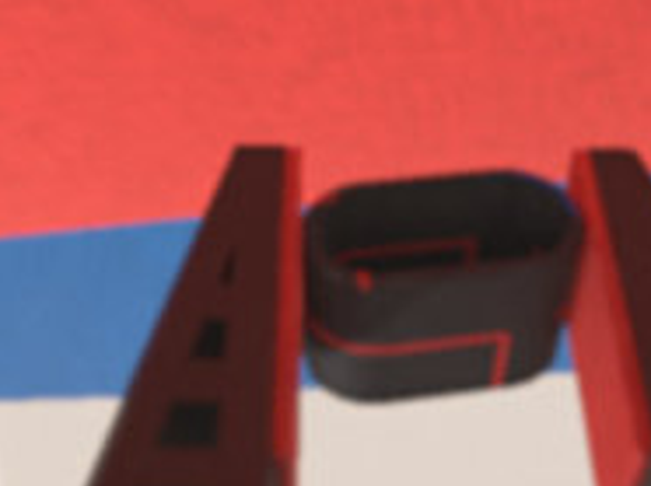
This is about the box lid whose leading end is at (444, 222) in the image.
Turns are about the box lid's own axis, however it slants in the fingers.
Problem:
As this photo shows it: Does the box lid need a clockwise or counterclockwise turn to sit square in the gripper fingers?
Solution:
clockwise

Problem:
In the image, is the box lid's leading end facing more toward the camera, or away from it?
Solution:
toward

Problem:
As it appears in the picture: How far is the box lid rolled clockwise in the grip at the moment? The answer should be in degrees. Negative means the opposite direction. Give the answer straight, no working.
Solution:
-8.8

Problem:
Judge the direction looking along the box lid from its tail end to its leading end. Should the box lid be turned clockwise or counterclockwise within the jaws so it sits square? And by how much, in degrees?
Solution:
8.8° counterclockwise

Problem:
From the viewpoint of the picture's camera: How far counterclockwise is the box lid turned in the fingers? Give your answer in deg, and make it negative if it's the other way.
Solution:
8.8
